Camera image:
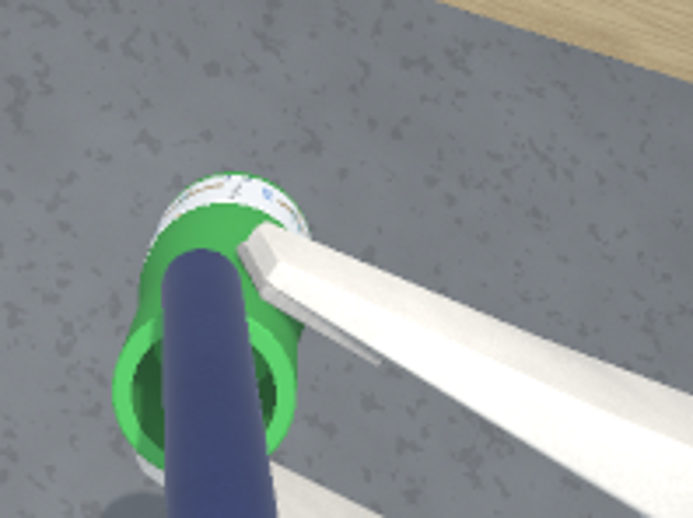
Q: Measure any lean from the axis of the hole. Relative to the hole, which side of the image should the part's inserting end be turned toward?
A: Right
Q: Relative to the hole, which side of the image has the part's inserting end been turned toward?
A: Left
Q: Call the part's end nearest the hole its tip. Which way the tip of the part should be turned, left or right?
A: It should be turned to the right.
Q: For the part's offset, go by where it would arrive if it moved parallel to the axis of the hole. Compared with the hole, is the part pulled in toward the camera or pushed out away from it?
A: Pulled in
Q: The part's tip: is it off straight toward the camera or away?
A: Toward, by 3°.
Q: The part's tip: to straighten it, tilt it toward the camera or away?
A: Away, by 3°.
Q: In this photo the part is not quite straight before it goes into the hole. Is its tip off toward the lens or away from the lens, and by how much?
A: Toward the lens, 3°
